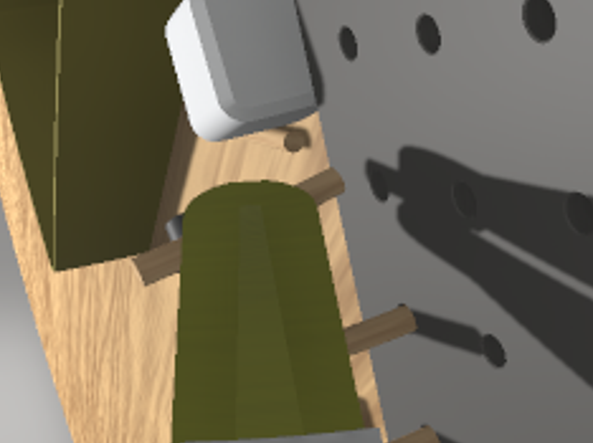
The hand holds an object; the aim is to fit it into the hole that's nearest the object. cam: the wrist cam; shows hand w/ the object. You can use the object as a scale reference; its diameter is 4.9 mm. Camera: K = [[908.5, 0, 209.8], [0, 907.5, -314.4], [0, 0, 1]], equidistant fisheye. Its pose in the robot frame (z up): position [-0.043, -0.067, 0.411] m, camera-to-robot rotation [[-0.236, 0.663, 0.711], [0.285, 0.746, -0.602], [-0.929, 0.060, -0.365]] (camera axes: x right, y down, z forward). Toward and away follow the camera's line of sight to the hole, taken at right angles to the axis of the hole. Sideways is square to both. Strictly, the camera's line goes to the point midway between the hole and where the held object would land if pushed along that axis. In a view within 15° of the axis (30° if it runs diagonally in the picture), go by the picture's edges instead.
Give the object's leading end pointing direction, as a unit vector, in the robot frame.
[-0.06, -0.17, -0.98]

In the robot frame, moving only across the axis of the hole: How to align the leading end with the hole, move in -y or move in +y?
+y

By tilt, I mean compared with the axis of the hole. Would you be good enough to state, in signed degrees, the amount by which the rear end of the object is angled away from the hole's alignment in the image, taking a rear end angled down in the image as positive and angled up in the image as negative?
+10°

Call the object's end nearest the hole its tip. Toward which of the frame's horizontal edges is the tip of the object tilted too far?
Toward the top edge

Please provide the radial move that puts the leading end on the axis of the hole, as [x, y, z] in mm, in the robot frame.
[-4.0, 3.5, 0.0]

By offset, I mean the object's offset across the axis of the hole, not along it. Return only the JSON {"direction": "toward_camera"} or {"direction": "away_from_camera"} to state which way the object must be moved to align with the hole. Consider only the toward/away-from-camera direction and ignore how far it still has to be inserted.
{"direction": "toward_camera"}

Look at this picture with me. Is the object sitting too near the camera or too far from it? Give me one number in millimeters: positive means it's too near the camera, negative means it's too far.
-4.3 mm

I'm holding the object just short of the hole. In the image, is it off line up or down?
up

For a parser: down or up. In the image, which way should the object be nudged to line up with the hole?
down

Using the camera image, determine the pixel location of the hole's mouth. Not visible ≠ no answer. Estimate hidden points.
(378, 186)

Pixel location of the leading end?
(336, 180)

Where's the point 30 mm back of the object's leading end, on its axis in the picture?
(168, 259)

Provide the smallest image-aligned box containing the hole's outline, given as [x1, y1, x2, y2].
[369, 170, 387, 201]

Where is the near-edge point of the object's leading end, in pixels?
(342, 178)

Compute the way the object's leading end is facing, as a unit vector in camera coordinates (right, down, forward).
[0.88, -0.22, 0.42]

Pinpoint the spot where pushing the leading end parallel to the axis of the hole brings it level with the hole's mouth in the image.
(361, 172)
